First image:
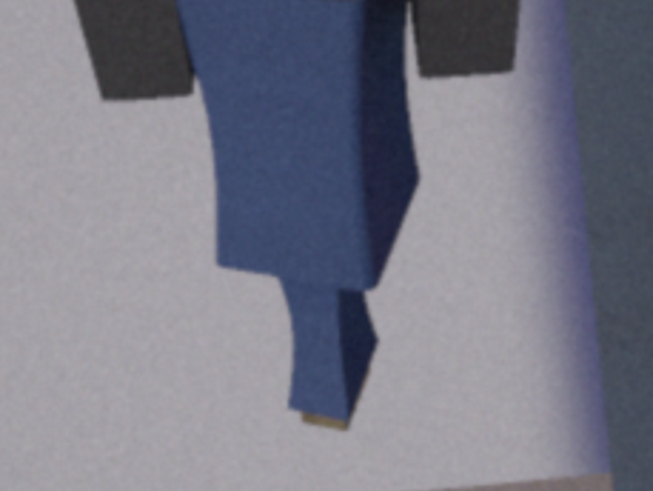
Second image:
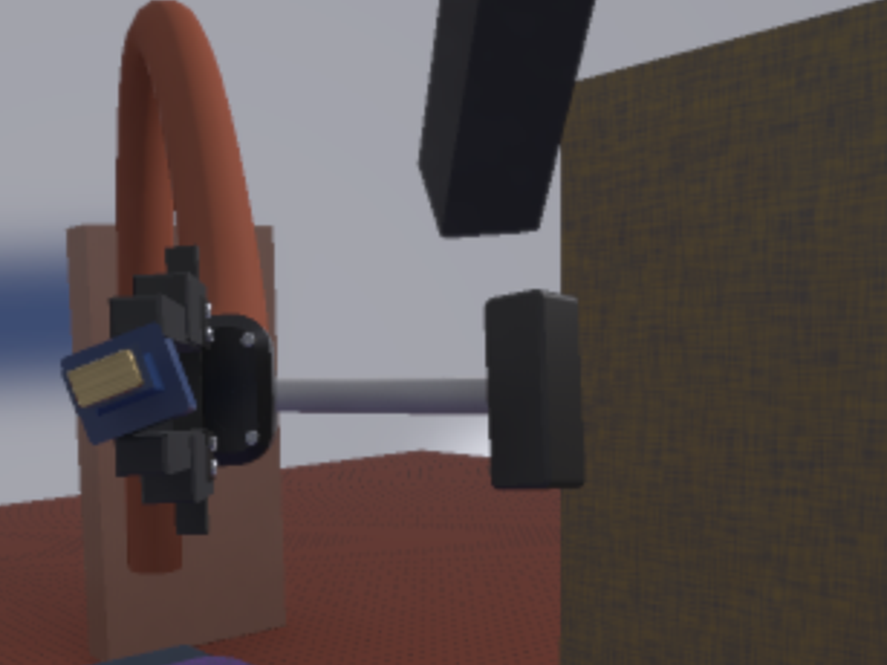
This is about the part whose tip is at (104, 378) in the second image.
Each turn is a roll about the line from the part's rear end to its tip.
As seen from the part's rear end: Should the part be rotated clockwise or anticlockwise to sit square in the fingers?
anticlockwise
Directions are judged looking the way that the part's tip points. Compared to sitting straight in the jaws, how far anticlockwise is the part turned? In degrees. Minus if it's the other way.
-19
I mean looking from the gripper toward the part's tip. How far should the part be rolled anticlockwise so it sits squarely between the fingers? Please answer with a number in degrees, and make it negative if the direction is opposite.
19
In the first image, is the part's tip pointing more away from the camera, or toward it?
away
